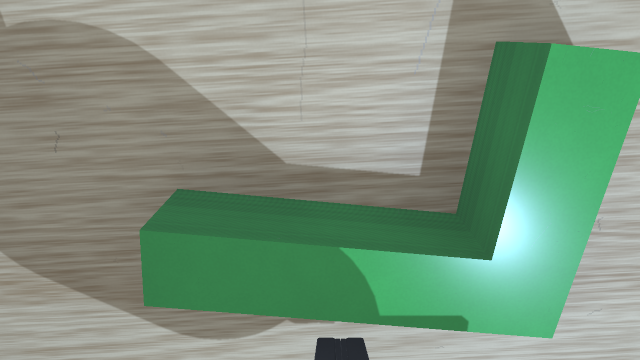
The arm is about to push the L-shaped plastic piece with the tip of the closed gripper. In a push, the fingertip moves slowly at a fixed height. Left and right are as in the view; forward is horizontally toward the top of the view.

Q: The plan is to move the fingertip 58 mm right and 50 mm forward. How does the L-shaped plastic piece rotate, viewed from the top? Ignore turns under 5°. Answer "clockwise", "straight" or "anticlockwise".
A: anticlockwise

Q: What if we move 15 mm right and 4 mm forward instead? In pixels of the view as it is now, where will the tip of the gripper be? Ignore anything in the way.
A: (379, 347)

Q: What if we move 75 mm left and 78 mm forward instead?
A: (108, 158)

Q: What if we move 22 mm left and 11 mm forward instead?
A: (281, 332)
